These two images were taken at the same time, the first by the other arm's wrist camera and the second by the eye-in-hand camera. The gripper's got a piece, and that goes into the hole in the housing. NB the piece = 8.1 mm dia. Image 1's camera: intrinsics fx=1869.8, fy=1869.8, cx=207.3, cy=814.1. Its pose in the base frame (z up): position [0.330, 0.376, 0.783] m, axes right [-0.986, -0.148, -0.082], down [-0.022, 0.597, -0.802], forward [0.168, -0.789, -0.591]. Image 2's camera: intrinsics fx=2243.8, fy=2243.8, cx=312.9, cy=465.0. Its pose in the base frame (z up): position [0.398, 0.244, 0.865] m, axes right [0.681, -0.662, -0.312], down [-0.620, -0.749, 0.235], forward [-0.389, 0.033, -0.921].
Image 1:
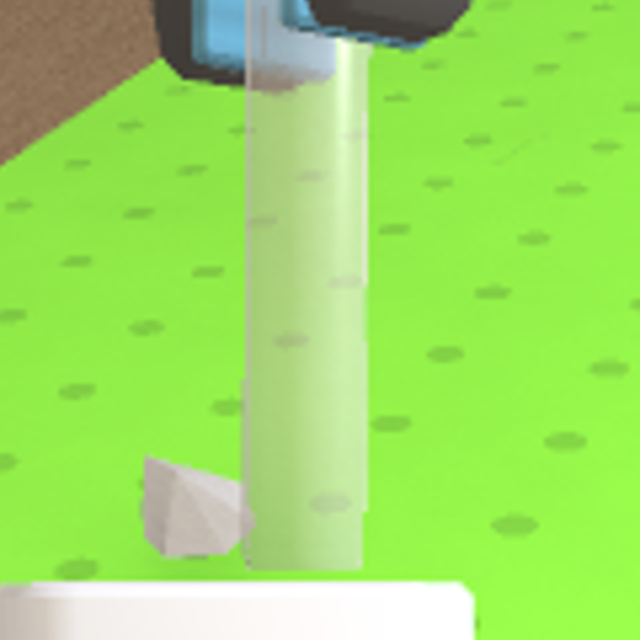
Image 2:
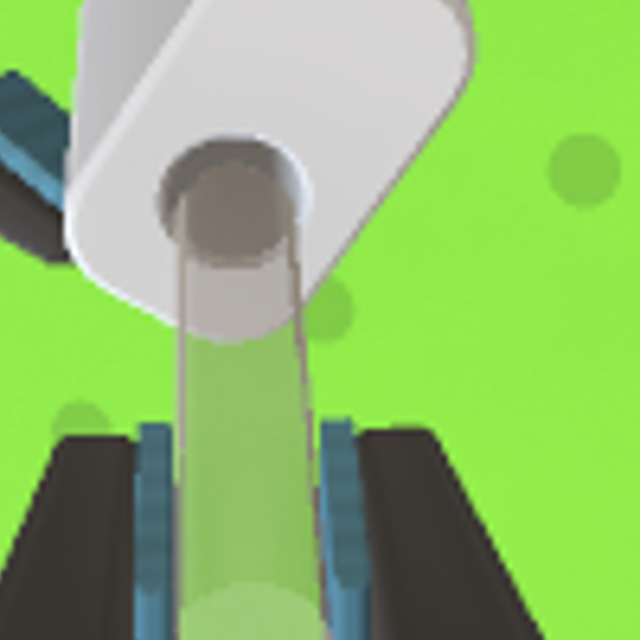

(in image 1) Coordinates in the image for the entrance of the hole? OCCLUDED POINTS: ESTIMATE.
[299, 583]
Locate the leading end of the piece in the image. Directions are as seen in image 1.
[303, 571]
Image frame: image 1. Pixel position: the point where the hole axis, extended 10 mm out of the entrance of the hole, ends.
[300, 433]
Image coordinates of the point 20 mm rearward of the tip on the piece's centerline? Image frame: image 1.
[305, 266]
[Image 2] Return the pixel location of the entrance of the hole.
[235, 202]
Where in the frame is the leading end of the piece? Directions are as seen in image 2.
[235, 212]
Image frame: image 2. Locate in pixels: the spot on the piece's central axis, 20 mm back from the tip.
[241, 367]
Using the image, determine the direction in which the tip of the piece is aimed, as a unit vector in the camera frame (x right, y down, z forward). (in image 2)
[-0.05, -0.57, 0.82]
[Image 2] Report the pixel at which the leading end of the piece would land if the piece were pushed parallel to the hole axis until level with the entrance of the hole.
[235, 206]
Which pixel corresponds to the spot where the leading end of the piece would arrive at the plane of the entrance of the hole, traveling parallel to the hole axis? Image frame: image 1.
[303, 583]
